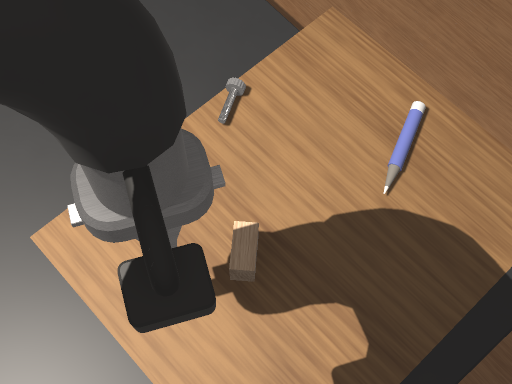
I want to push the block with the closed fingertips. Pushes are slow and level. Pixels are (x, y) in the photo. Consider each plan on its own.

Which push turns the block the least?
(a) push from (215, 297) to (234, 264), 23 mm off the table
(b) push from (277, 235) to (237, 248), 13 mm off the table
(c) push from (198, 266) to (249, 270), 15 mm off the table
(a)
